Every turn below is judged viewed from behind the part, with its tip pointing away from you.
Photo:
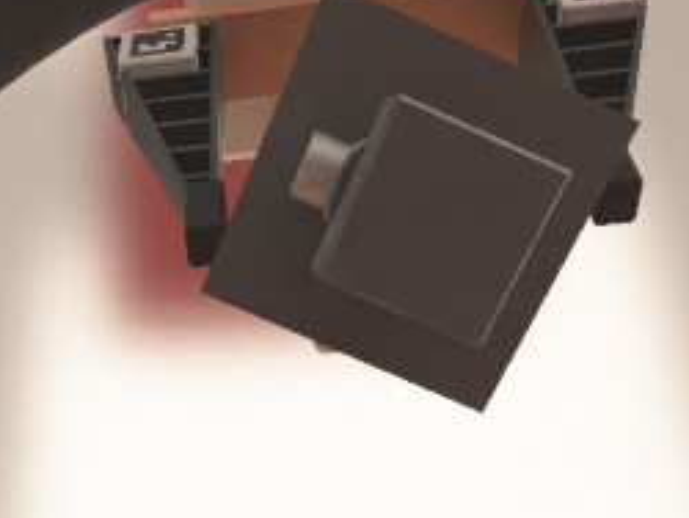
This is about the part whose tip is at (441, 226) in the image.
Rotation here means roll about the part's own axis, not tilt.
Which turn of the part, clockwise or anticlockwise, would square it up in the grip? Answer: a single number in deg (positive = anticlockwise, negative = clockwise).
-28
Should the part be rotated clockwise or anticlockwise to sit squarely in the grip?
Clockwise
